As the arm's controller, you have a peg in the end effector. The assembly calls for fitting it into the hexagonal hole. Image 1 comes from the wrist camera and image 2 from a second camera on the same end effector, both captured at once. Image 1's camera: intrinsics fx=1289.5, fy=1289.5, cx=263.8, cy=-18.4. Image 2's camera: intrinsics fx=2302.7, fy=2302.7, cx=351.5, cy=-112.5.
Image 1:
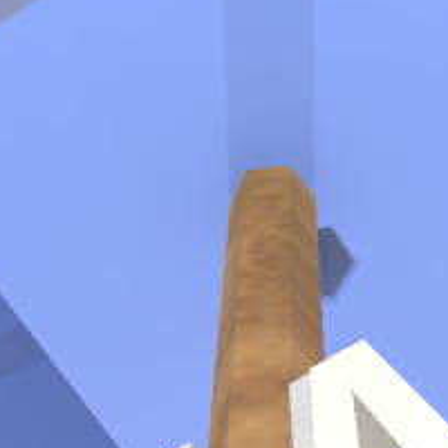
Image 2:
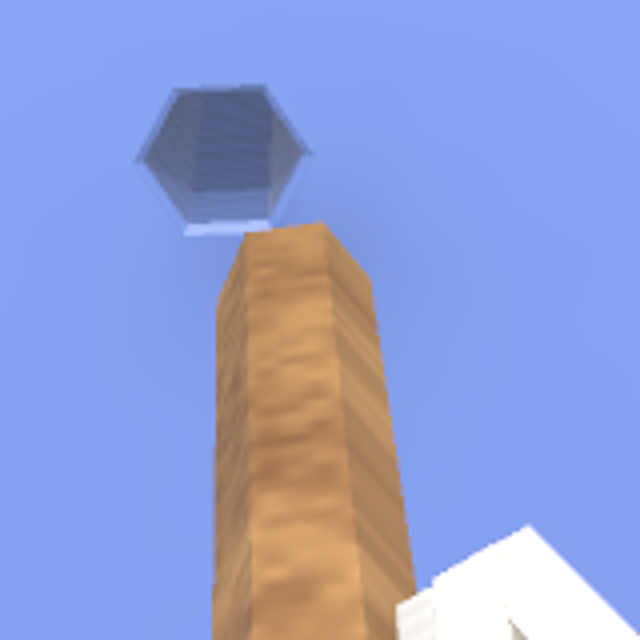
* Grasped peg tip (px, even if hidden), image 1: [272, 199]
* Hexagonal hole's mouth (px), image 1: [310, 265]
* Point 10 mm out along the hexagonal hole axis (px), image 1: [315, 309]
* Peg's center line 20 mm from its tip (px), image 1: [271, 289]
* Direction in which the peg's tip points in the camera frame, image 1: [0.01, -0.27, 0.96]
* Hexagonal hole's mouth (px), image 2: [223, 160]
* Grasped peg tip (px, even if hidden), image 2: [293, 285]
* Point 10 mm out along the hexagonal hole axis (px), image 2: [217, 224]
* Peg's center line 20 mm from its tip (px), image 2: [303, 432]
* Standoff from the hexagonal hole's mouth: 0.3 mm
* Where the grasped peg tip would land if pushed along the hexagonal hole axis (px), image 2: [293, 283]
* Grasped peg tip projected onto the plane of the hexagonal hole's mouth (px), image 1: [272, 198]
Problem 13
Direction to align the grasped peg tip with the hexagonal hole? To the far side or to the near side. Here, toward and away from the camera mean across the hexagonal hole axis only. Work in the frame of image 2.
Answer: Near side
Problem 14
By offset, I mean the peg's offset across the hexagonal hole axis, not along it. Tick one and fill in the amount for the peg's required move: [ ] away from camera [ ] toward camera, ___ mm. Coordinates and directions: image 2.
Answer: Toward camera, 8.0 mm
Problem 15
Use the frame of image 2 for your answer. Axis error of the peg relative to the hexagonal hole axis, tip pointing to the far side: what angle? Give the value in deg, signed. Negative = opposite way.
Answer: 1
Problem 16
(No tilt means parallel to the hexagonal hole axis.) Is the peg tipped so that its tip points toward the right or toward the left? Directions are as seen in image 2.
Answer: Its tip points toward the left.
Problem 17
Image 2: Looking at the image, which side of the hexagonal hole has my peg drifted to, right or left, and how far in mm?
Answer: Right, 4.8 mm
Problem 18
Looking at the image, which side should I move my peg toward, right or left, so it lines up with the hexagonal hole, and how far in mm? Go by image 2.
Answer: Left, 4.8 mm
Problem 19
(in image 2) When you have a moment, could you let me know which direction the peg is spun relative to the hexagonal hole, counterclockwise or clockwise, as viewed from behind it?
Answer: Counterclockwise
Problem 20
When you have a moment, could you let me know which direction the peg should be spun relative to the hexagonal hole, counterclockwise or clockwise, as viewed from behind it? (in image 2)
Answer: Clockwise
